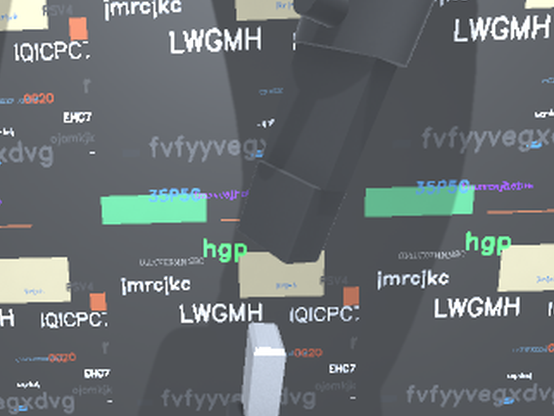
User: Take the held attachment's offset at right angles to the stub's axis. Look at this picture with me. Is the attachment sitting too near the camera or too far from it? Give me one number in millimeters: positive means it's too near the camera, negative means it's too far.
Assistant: -14 mm

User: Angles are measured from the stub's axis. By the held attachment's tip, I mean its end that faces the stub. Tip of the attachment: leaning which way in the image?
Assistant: Left

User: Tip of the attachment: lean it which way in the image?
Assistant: Right

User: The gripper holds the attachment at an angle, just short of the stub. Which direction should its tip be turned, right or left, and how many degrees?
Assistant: Right, 13 degrees

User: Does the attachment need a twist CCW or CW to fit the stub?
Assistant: It needs a 36° twist CW.

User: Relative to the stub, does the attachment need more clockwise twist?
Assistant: Yes.

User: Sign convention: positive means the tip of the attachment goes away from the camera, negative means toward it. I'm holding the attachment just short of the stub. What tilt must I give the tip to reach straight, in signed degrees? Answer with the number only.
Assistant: -3

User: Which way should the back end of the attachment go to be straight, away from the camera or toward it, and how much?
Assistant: Away from the camera, 3 degrees.

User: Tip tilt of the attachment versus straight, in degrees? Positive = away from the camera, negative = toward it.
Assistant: +3°
